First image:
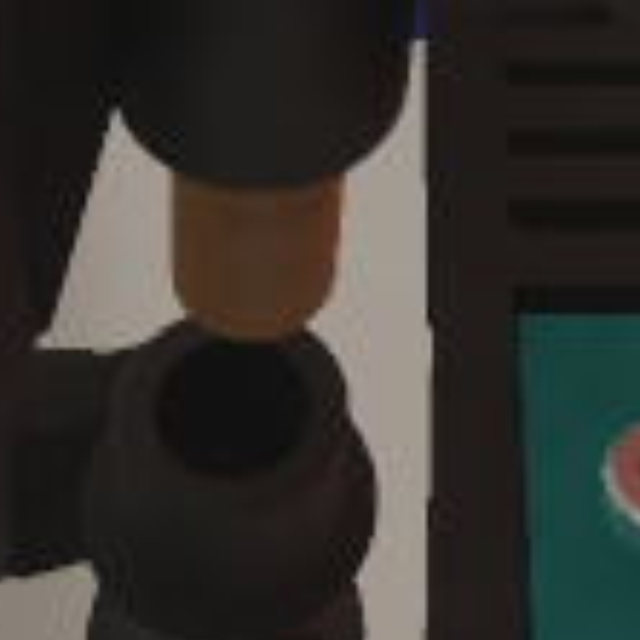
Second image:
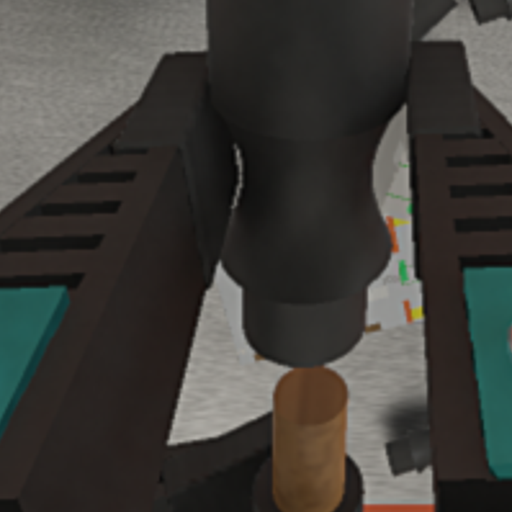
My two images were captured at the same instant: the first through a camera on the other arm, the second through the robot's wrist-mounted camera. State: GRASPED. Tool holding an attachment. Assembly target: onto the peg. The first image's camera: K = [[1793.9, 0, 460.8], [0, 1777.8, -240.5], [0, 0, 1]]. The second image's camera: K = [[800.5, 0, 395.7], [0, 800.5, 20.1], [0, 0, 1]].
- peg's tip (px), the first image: (254, 267)
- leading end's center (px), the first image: (232, 406)
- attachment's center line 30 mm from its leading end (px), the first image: (227, 591)
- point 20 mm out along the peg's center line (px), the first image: (248, 418)
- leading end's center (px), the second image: (304, 320)
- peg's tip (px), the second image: (310, 393)
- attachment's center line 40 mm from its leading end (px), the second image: (309, 68)
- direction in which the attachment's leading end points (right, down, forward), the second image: [-0.06, 0.92, 0.39]
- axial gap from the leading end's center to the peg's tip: 15.8 mm
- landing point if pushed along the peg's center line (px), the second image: (303, 402)
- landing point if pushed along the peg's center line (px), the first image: (235, 285)
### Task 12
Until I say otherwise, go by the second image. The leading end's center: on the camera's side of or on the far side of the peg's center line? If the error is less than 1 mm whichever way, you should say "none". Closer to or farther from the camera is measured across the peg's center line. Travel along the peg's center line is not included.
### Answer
camera's side
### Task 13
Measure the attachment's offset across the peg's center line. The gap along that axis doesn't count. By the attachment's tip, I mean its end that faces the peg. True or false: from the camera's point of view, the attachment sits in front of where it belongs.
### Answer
True
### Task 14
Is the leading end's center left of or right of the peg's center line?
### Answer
left
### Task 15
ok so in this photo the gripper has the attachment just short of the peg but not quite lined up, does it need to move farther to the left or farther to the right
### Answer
farther to the right
